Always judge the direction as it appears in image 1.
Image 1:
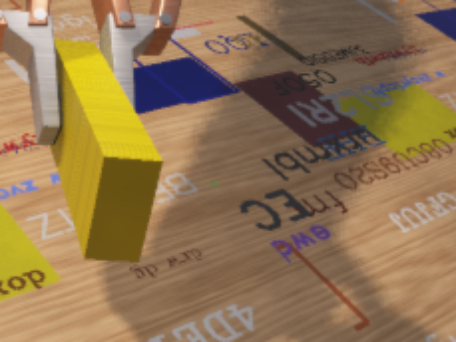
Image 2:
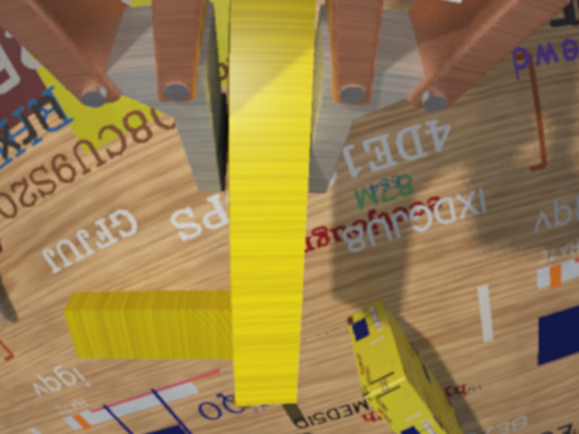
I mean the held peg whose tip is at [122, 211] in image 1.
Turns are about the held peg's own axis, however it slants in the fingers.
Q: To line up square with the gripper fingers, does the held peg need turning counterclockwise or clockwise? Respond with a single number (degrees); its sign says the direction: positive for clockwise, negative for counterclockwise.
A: -5
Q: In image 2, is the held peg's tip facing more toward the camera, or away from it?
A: away
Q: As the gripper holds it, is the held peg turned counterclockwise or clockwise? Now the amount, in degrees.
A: clockwise, 5°
